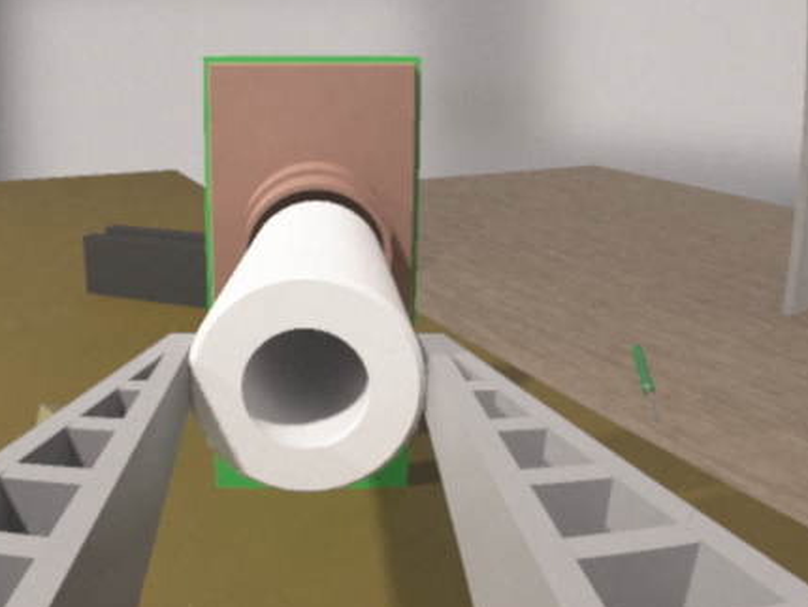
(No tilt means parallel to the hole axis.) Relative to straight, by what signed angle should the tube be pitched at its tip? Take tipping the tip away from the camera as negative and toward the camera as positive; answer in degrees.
+5.5°
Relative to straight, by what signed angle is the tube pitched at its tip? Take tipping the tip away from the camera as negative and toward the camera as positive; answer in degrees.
-5.5°
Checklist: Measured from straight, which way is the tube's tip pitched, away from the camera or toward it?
The tip is pitched 5.5° away from the camera.
